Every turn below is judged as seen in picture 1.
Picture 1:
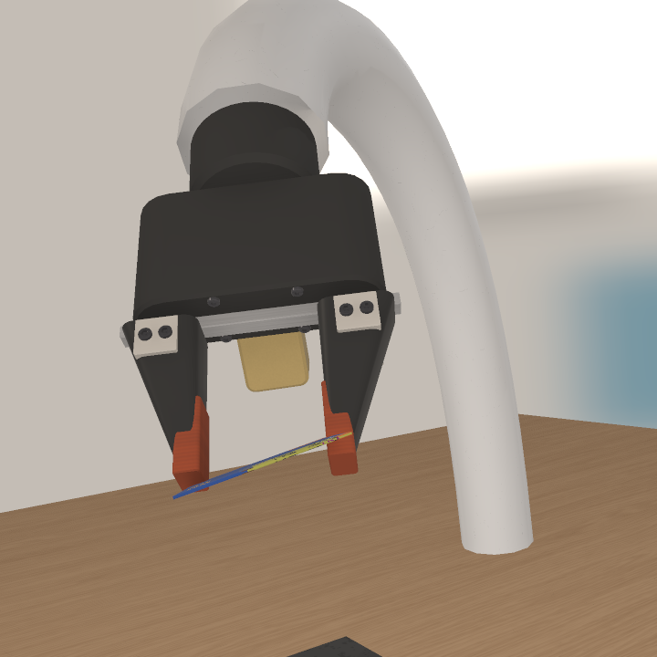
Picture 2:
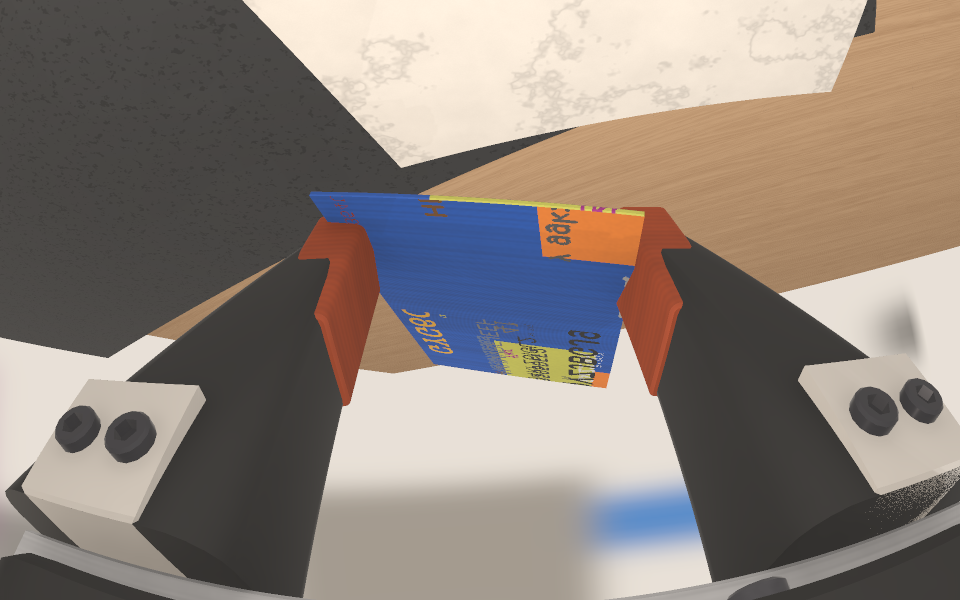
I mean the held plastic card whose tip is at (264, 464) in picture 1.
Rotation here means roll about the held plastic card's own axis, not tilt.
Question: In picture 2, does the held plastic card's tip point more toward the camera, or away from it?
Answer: away
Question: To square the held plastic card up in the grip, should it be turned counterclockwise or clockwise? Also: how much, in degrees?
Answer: clockwise, 13°
